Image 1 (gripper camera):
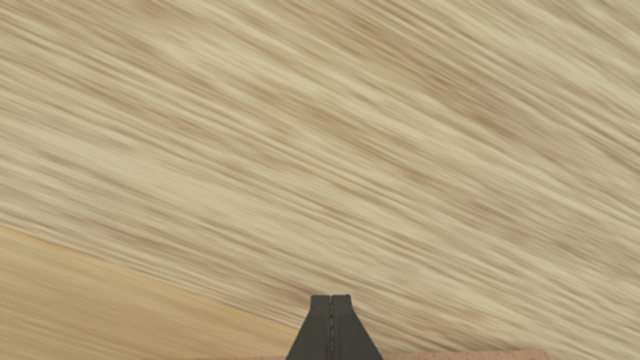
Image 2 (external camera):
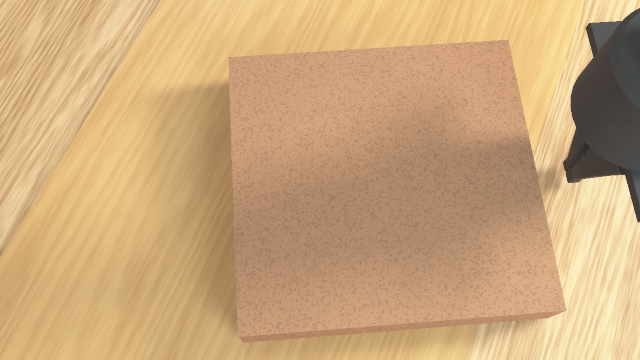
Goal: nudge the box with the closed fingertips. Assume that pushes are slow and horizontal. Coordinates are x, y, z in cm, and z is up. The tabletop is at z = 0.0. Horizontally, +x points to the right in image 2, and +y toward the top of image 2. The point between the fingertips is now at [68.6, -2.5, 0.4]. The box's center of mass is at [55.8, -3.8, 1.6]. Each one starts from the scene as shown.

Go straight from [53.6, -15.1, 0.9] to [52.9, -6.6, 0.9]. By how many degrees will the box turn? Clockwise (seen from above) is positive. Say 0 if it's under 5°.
13

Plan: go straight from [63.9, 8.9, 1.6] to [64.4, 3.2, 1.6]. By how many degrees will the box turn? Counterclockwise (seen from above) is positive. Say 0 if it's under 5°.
-12

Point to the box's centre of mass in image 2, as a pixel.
[382, 183]
